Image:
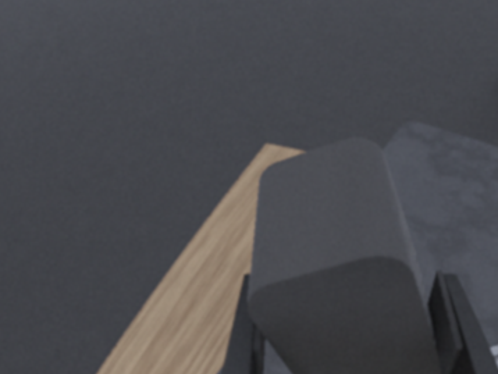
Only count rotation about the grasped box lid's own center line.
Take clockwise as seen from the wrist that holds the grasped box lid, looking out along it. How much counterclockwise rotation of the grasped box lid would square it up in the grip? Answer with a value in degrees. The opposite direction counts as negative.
-21.6
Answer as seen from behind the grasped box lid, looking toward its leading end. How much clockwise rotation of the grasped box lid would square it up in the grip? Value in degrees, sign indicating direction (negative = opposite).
21.6
